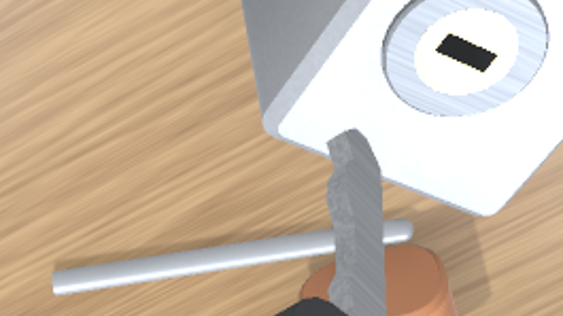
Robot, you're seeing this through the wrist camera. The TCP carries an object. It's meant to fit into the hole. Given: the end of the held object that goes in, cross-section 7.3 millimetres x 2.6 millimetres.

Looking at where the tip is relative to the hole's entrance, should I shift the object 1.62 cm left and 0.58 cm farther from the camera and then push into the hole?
Not yet. That move goes the wrong way. Swing the object's rear end 7.5 degrees right and 6.2 degrees farther from the camera, pivoting on its tip. Twist it 20.0 degrees counterclockwise, as seen from its rear end. Move the object 1.62 cm right and 0.58 cm farther from the camera. Then guide it straight in.
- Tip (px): (352, 139)
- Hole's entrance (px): (466, 52)
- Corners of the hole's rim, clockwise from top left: (449, 32), (498, 54), (483, 72), (434, 50)
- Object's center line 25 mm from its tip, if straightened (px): (391, 296)
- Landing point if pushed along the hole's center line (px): (332, 56)
